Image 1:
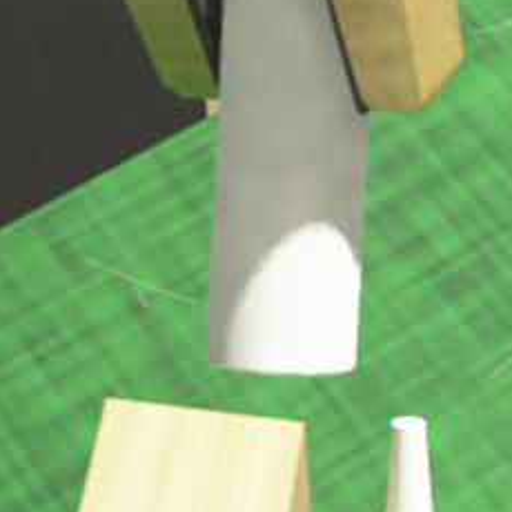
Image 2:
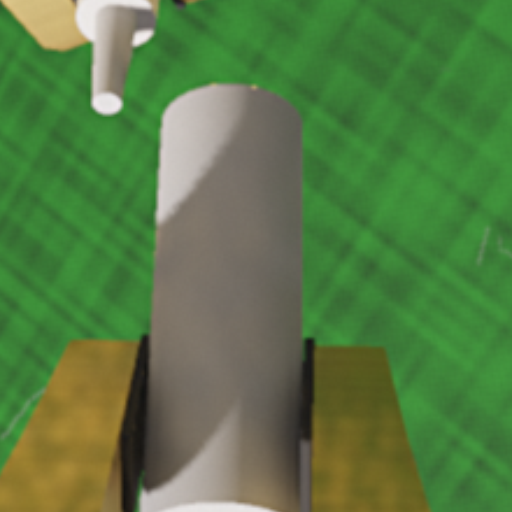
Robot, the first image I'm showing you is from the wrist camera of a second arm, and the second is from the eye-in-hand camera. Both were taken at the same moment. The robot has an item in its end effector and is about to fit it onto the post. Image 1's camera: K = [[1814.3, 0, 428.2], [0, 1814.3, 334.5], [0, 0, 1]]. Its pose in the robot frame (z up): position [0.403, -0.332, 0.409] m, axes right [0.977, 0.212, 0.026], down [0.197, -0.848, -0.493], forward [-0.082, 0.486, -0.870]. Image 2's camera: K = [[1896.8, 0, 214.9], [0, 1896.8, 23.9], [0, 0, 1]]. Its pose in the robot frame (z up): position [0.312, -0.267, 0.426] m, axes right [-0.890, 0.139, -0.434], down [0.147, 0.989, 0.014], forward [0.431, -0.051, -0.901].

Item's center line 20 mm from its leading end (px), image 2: (226, 333)
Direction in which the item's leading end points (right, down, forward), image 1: [-0.06, 0.99, 0.10]
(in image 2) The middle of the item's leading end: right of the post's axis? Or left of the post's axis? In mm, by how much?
10.9 mm right
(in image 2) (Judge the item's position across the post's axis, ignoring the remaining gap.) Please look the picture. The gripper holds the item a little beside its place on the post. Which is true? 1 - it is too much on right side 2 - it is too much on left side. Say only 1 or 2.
1
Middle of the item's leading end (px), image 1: (280, 365)
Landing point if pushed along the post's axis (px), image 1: (280, 407)
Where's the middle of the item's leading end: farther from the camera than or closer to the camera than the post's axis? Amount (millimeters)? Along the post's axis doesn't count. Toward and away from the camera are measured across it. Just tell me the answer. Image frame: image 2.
2.5 mm closer
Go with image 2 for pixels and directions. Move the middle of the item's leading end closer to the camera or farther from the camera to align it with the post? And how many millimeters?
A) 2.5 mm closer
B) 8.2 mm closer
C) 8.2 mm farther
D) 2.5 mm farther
D
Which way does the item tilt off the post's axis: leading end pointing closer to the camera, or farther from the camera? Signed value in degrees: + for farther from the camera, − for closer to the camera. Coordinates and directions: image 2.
-8
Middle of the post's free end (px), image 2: (106, 103)
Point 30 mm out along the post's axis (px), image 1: (407, 31)
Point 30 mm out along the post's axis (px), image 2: (73, 391)
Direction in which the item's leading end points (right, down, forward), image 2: [0.03, -0.79, 0.62]
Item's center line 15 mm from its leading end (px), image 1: (290, 176)
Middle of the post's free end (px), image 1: (408, 422)
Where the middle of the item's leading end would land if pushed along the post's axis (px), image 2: (234, 93)
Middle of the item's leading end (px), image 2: (232, 123)
